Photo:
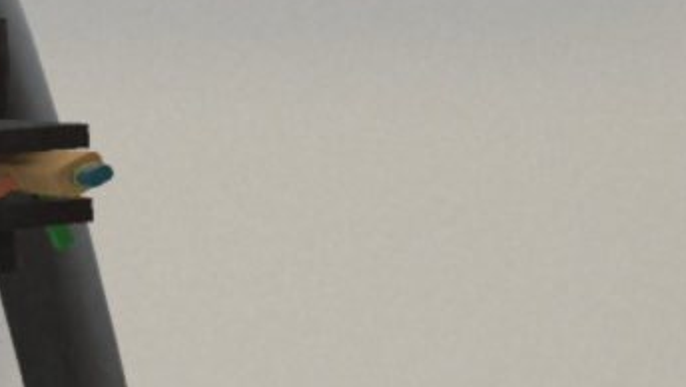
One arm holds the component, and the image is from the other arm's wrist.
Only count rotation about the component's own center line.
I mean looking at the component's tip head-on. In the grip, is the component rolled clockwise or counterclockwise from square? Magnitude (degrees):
counterclockwise, 22°
